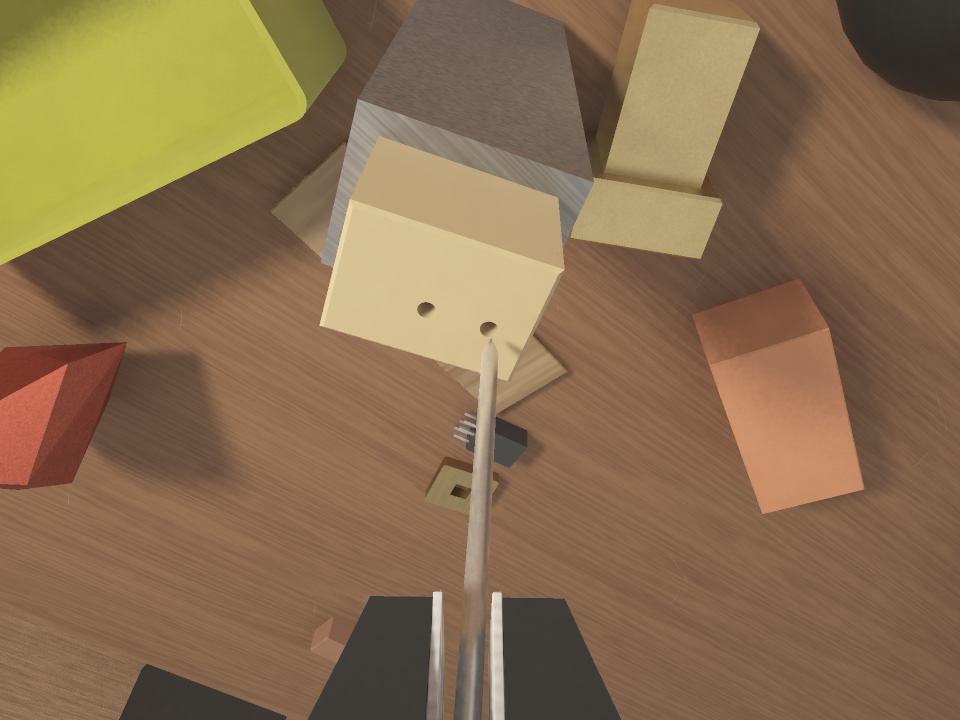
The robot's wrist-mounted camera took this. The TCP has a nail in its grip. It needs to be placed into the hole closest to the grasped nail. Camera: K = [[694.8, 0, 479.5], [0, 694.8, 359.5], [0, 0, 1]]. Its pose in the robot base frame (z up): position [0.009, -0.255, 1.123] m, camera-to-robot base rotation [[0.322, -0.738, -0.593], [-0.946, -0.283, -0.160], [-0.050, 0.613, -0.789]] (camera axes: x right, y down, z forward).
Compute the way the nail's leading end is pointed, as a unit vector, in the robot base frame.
[0.00, 0.00, -1.00]
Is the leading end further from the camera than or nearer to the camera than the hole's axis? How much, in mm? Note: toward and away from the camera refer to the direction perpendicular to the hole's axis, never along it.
0 mm
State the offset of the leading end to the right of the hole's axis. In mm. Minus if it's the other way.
0
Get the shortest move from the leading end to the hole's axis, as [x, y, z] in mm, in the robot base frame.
[0.3, 0.6, 0.0]
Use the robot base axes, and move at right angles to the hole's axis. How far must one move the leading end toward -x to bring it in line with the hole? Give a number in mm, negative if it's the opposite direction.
0
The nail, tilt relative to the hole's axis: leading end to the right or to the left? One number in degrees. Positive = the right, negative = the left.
0
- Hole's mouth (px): (489, 329)
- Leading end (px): (491, 339)
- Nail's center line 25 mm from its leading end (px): (484, 454)
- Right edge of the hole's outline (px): (498, 329)
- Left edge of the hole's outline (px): (479, 328)
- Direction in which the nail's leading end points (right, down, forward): [0.05, -0.61, 0.79]
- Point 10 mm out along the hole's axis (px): (486, 368)
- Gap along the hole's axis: 2 mm
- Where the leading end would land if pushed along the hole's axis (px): (491, 331)
